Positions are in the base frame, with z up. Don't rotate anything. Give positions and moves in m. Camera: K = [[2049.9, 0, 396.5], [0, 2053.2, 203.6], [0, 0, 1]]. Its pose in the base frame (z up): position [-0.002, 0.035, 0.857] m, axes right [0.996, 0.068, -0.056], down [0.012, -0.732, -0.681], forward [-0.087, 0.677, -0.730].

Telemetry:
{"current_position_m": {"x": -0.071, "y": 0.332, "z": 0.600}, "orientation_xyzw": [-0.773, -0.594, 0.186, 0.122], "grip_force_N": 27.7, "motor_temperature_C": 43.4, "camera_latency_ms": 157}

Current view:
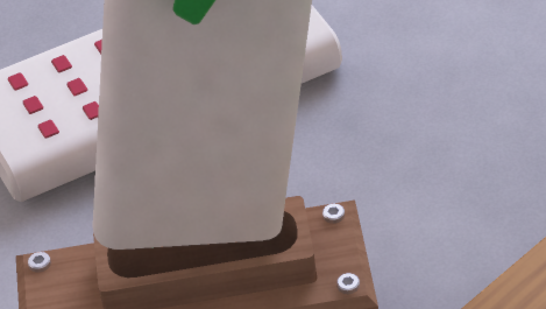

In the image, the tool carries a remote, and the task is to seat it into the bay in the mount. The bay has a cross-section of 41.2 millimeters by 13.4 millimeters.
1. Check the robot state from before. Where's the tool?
{"x": -0.071, "y": 0.332, "z": 0.600}
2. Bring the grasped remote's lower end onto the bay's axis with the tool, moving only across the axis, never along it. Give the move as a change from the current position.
{"x": 0.002, "y": 0.002, "z": 0.000}
